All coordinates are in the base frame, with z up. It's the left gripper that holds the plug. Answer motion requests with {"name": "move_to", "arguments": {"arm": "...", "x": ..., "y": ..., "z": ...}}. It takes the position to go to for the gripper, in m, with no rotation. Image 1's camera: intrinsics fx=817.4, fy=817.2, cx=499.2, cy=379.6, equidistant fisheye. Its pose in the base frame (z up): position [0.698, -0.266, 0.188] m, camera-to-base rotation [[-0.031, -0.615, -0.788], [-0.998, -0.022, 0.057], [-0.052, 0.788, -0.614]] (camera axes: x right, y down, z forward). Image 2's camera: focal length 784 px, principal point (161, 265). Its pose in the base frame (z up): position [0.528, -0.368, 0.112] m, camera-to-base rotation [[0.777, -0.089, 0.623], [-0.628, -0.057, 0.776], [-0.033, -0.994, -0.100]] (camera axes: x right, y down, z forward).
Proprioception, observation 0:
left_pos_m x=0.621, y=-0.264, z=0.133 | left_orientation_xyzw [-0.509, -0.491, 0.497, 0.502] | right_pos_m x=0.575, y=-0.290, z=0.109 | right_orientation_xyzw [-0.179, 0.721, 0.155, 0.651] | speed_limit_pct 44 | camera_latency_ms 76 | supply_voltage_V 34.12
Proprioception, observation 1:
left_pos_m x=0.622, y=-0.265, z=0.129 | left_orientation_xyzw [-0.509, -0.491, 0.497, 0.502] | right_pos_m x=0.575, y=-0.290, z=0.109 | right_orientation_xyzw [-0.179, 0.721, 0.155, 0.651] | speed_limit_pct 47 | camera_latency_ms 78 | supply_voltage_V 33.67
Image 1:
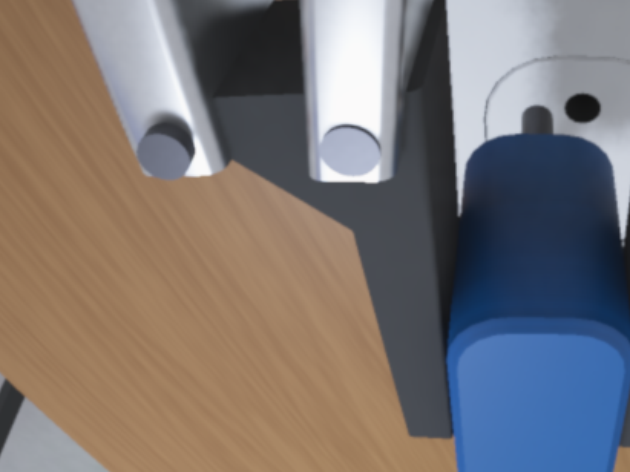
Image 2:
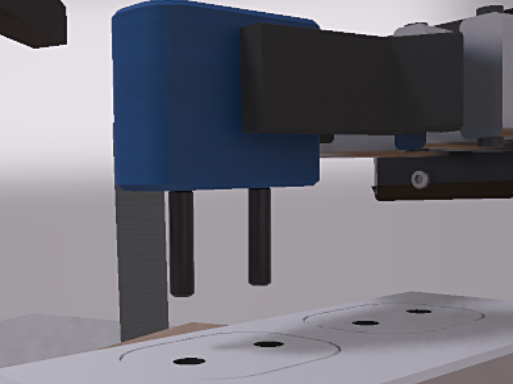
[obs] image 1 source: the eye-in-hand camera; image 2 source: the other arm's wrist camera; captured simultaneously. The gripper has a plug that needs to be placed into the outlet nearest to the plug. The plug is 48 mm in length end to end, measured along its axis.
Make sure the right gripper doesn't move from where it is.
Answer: {"name": "move_to", "arguments": {"arm": "right", "x": 0.575, "y": -0.290, "z": 0.109}}
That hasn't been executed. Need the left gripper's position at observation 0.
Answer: x=0.621, y=-0.264, z=0.133
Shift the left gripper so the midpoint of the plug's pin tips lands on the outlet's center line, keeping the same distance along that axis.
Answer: {"name": "move_to", "arguments": {"arm": "left", "x": 0.617, "y": -0.272, "z": 0.129}}
